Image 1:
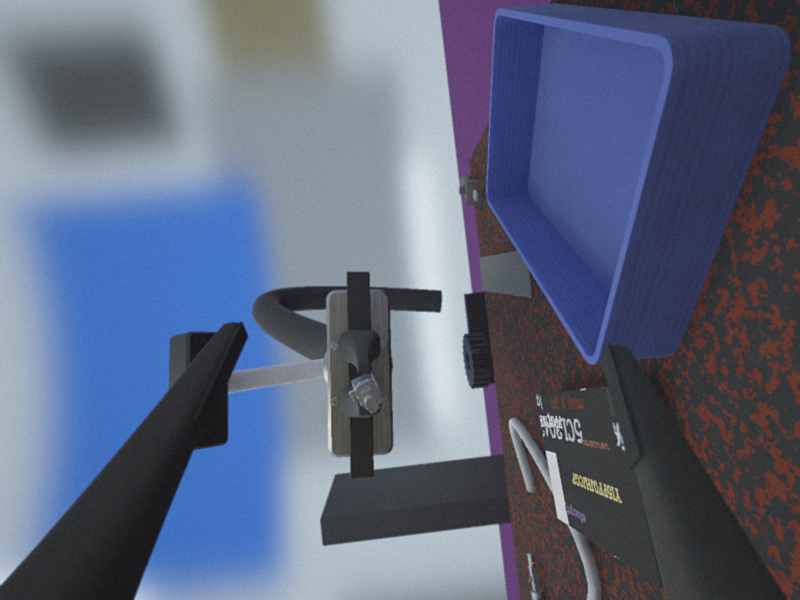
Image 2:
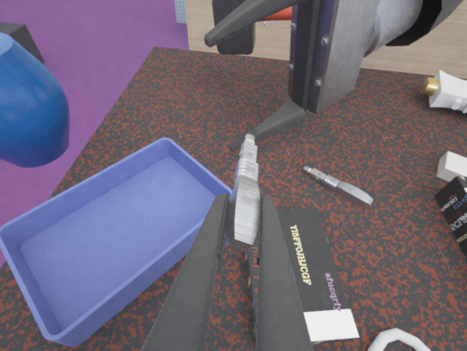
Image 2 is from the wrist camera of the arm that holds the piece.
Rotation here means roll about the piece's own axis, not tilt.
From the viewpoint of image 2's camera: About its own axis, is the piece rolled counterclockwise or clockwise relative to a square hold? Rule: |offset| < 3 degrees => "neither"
clockwise

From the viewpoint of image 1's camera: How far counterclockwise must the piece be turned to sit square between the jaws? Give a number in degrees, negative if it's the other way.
-26
